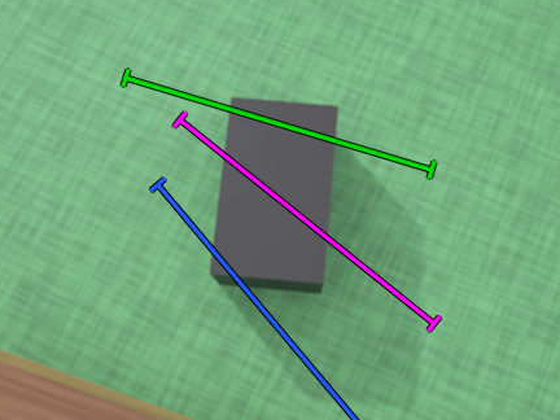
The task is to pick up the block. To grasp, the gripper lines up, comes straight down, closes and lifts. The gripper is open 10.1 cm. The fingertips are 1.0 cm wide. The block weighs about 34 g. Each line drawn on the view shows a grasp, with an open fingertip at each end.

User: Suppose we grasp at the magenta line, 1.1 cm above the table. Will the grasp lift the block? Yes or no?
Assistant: Yes
